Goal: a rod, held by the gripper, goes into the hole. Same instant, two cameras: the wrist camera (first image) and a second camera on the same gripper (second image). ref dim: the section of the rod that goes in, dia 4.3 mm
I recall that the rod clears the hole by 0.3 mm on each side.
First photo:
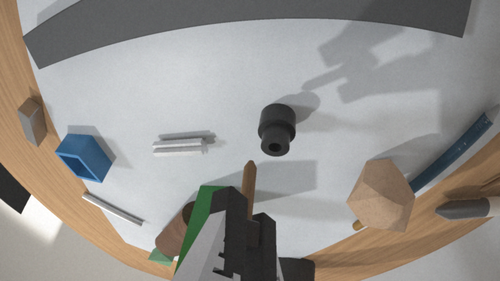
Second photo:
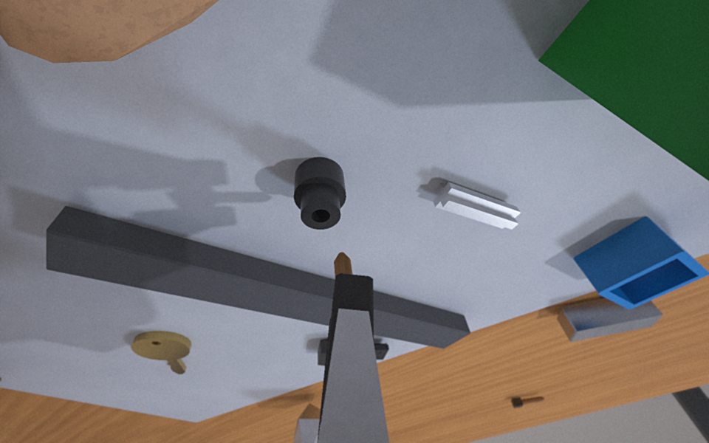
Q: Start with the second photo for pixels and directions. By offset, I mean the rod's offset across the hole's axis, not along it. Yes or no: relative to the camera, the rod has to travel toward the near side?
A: Yes
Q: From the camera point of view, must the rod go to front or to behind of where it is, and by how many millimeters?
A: To front, 6 mm
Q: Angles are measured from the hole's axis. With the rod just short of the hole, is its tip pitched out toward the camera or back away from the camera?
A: Back away from the camera
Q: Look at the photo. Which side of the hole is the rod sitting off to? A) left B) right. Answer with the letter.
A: B
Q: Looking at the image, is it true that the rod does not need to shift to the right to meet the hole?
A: Yes
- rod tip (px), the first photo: (251, 161)
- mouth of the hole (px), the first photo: (275, 147)
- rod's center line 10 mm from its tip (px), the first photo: (248, 188)
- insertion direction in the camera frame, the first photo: [0.15, -0.73, 0.66]
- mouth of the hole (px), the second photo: (320, 216)
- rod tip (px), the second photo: (341, 254)
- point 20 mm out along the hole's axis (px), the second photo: (322, 281)
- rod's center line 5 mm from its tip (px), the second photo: (343, 269)
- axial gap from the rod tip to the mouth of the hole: 8 mm
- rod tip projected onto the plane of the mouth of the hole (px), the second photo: (339, 229)
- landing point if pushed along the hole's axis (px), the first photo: (254, 142)
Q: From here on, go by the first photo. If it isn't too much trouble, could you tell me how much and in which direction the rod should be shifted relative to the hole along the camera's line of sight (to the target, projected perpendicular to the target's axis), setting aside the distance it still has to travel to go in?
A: 1 mm away from the camera
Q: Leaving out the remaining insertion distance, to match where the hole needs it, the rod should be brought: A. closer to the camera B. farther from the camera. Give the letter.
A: B
